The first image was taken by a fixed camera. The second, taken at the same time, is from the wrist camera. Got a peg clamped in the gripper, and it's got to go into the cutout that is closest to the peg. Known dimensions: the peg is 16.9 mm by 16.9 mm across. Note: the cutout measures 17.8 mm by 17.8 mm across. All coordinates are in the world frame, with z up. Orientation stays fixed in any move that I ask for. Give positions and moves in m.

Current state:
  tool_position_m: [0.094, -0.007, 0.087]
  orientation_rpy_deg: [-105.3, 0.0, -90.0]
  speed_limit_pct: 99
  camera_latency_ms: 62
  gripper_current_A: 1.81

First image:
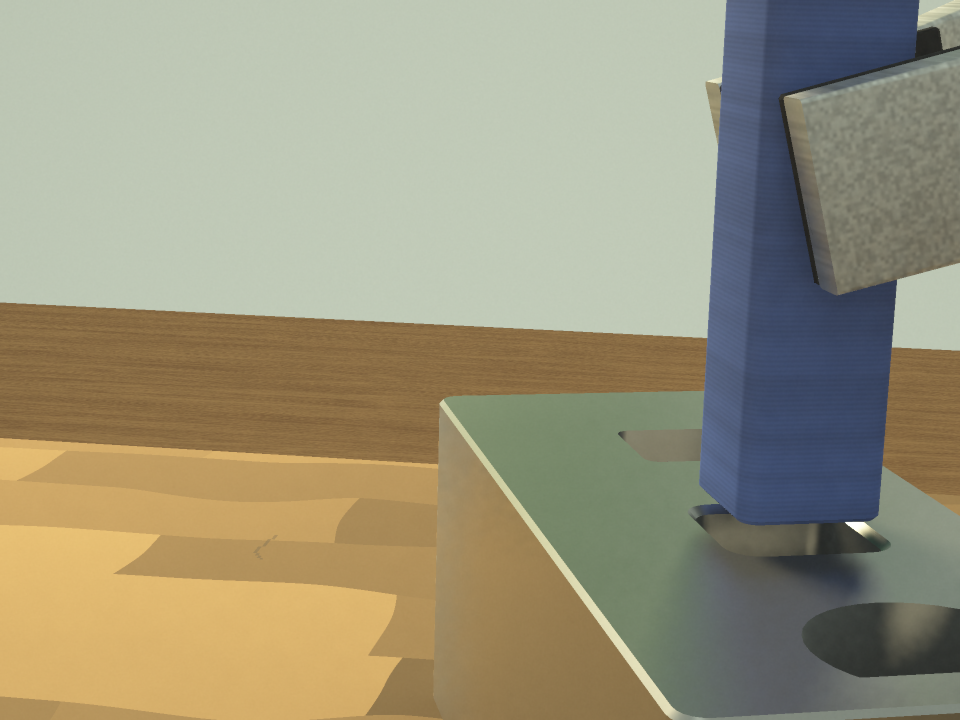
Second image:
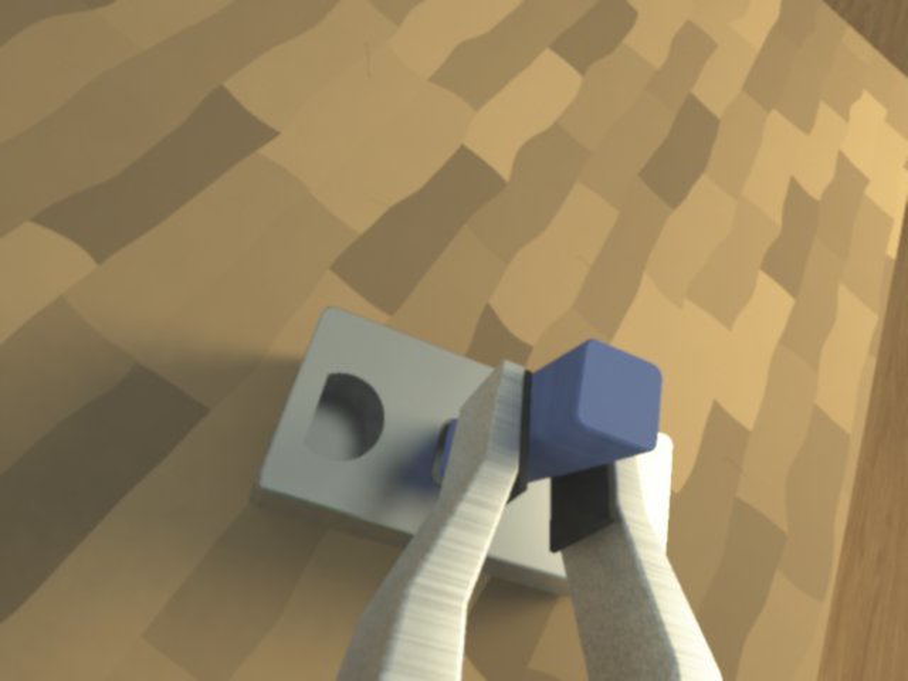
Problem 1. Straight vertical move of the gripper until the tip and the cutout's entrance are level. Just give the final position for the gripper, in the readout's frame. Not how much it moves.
[0.094, -0.007, 0.084]
